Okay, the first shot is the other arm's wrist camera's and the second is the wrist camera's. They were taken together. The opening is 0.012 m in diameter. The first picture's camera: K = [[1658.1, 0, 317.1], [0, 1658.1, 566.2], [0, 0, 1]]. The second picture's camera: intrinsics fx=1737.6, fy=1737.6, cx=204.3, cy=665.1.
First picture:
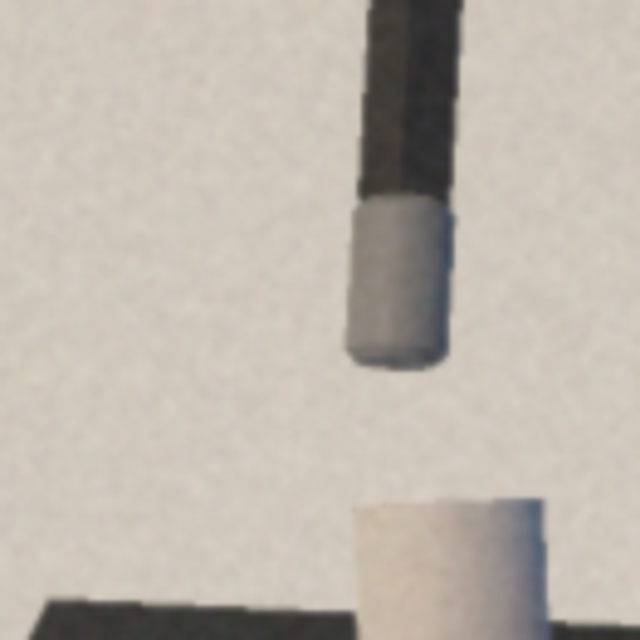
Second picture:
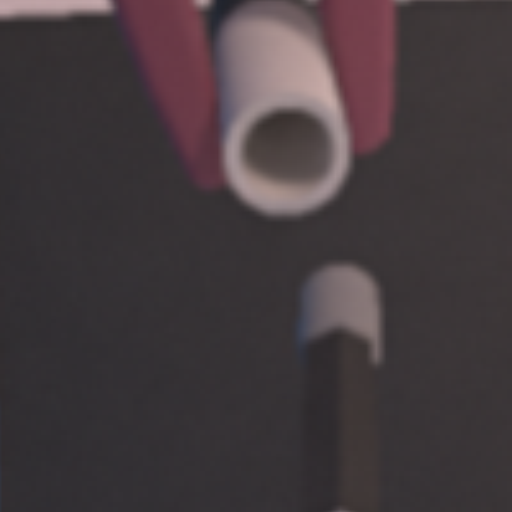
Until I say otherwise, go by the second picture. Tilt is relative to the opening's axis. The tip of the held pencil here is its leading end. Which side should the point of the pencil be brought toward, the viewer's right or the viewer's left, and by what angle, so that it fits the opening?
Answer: The viewer's left, 6°
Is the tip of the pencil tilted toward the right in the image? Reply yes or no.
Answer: yes
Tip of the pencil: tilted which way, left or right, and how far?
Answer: 6° to the right
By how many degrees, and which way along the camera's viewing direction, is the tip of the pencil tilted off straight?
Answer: 4° toward the camera
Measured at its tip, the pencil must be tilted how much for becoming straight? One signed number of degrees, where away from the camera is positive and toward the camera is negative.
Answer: +4°
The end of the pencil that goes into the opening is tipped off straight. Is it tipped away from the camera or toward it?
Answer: toward
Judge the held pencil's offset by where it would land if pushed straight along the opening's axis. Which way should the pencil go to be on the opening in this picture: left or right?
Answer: left
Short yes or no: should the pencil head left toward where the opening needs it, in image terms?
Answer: Yes
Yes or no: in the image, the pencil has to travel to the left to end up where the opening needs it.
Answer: Yes
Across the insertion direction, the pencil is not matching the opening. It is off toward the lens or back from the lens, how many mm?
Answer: Back from the lens, 14.3 mm.
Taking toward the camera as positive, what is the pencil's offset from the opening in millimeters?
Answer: -14.3 mm
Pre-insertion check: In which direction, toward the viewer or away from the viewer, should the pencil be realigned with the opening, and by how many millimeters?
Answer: Toward the viewer, 14.3 mm
